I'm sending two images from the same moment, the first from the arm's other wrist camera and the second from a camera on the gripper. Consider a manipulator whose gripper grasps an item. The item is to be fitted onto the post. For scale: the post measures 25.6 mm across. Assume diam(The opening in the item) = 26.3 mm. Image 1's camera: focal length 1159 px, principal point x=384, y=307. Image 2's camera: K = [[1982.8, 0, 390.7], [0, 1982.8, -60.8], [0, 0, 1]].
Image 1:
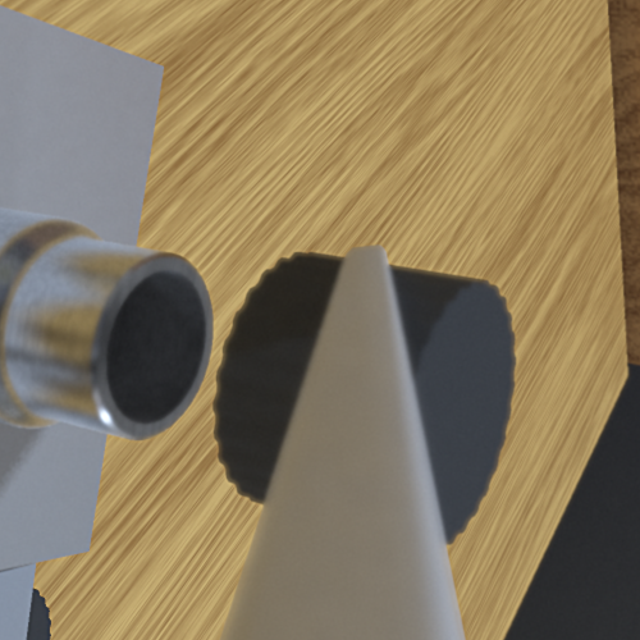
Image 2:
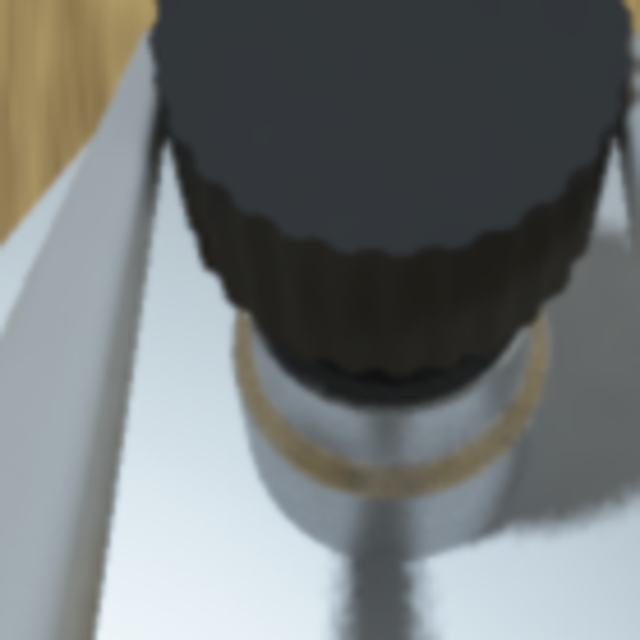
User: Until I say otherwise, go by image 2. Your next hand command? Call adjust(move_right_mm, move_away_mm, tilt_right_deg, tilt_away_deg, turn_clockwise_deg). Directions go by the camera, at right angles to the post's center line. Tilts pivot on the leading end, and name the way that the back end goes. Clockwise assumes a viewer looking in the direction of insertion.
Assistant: adjust(0.0, 0.3, 0, 0, 0)
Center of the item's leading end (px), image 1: x=289, y=377
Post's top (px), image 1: x=158, y=347
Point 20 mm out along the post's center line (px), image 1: x=284, y=374
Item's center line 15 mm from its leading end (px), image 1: x=394, y=400
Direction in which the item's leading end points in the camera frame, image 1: [-0.88, -0.16, 0.45]
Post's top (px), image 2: x=390, y=266
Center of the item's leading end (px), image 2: x=391, y=171
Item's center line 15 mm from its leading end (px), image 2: x=391, y=86
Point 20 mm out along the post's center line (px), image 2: x=390, y=173
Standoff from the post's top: 20.9 mm
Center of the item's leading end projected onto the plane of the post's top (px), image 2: x=391, y=269
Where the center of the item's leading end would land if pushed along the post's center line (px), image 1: x=157, y=348
